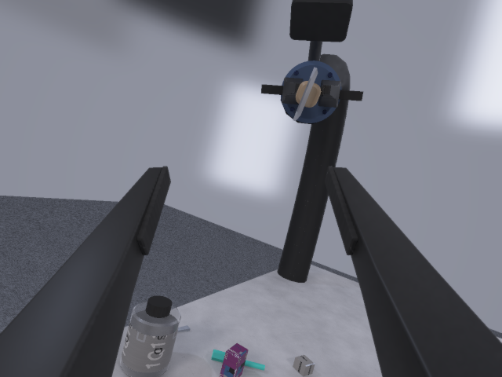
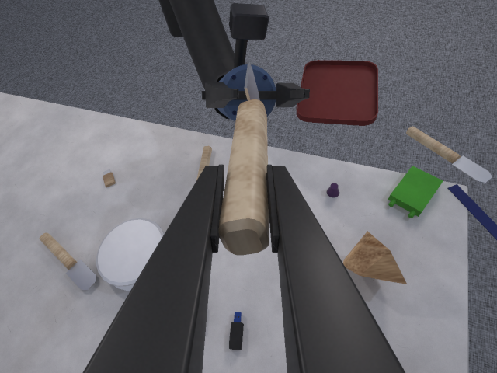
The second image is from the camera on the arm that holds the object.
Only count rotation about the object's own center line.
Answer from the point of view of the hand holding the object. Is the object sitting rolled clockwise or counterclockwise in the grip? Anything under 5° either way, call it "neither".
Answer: Counterclockwise
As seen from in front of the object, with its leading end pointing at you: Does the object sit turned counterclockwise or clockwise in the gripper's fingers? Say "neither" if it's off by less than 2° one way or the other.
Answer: Clockwise
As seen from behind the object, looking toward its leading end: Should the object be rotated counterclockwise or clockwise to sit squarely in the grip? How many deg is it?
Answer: 15.8° clockwise
